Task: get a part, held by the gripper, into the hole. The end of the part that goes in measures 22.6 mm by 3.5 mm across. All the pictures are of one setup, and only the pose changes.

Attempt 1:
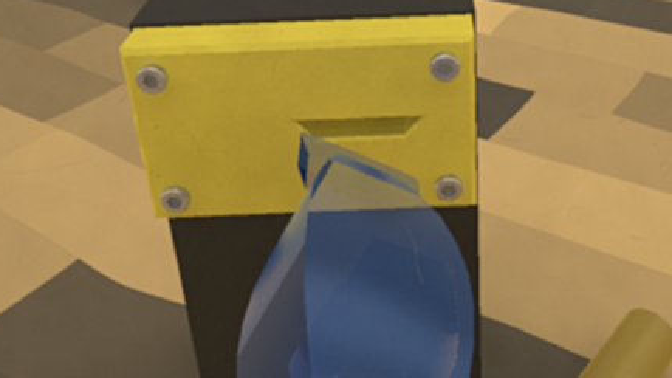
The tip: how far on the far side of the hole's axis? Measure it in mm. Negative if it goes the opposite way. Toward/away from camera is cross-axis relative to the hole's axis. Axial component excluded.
0
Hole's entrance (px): [359, 128]
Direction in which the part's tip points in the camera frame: [-0.08, -0.38, 0.92]

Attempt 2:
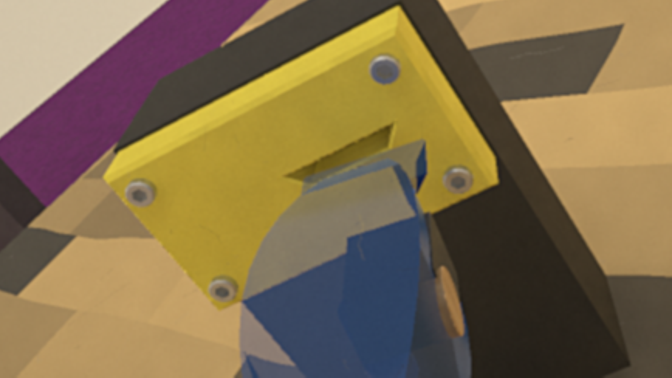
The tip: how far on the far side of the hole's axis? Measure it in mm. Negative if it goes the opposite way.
-3
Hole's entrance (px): [343, 159]
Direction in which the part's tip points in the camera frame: [-0.04, -0.37, 0.93]

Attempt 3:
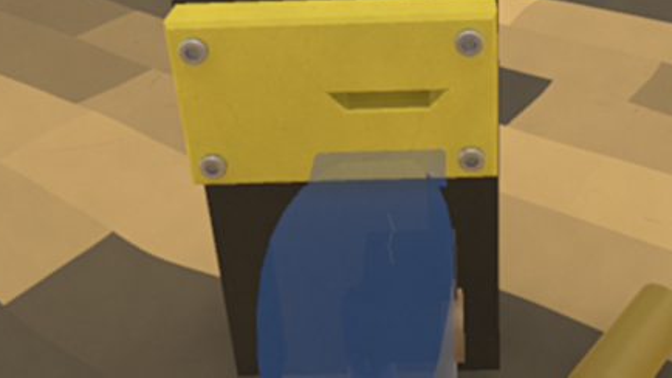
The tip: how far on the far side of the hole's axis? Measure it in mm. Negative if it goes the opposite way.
0
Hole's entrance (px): [387, 101]
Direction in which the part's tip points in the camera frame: [0.00, -0.39, 0.92]

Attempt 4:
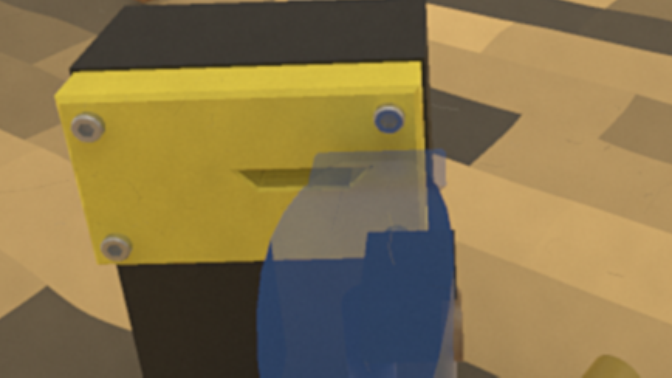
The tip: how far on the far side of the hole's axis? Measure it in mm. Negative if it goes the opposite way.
-9
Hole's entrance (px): [302, 179]
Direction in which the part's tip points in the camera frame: [0.00, -0.39, 0.92]

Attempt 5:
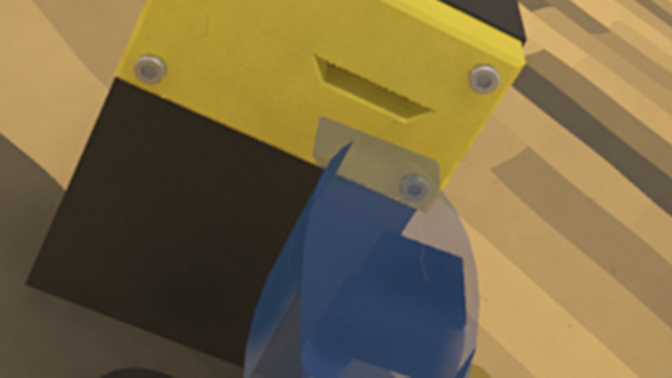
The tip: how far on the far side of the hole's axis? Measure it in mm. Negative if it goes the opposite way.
6
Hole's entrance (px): [369, 93]
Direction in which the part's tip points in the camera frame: [-0.01, -0.44, 0.90]

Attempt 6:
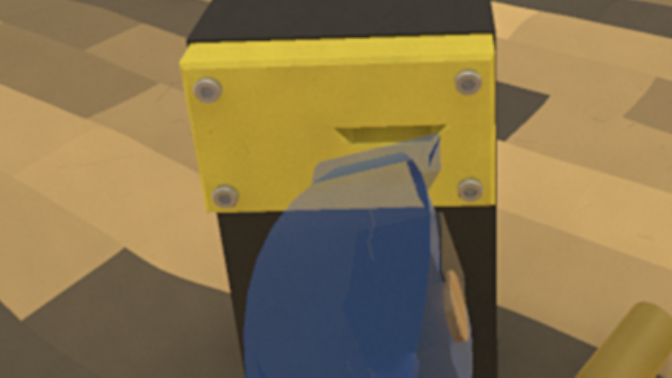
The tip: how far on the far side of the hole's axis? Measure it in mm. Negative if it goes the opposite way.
-12
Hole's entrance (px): [390, 136]
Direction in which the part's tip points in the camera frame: [0.00, -0.40, 0.91]

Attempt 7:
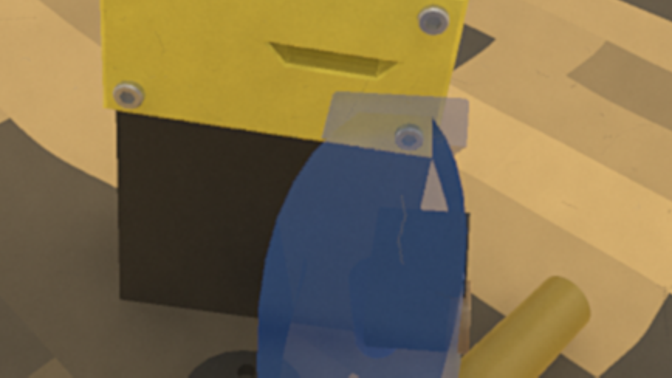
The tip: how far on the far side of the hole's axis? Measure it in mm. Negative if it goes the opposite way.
-3
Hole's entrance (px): [332, 62]
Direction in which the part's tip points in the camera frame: [0.08, -0.59, 0.80]

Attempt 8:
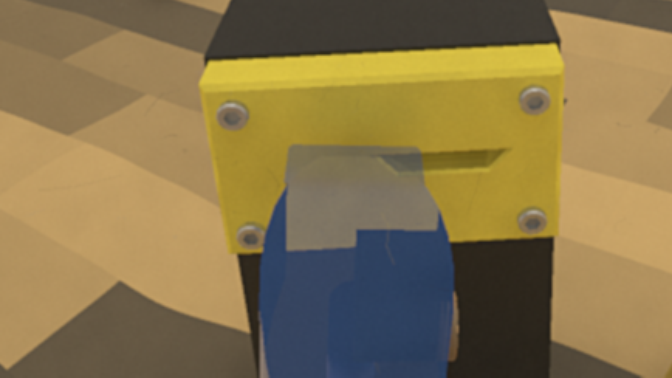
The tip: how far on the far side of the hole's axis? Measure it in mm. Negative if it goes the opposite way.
-5
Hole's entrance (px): [443, 162]
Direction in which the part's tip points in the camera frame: [-0.09, -0.41, 0.91]
